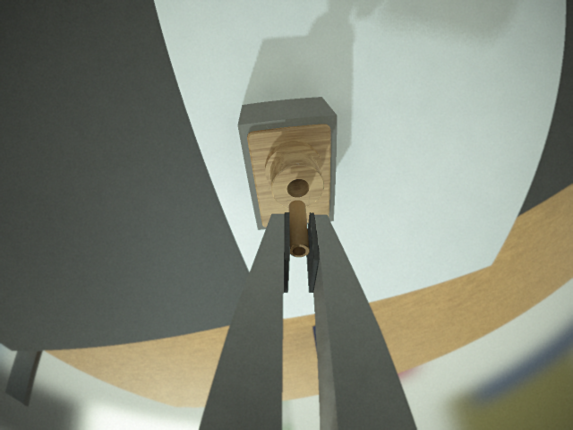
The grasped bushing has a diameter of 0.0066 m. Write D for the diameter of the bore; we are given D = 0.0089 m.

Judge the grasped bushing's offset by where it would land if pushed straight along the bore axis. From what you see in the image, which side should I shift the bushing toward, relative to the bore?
The right
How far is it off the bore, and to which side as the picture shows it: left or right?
1.8 mm to the left
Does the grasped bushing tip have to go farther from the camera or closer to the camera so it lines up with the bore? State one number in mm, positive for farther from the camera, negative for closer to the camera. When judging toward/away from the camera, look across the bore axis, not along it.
-4.4
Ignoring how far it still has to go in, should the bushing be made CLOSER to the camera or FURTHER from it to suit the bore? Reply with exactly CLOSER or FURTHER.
CLOSER
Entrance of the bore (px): (298, 188)
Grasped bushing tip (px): (297, 206)
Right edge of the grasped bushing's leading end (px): (305, 205)
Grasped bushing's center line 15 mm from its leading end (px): (298, 234)
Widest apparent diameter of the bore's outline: 22 px
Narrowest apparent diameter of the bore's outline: 18 px
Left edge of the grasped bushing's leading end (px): (288, 208)
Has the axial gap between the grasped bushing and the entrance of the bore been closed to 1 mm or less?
No
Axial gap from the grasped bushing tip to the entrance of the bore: 5.7 mm
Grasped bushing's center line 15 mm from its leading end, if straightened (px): (302, 233)
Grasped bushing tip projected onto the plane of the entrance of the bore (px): (295, 198)
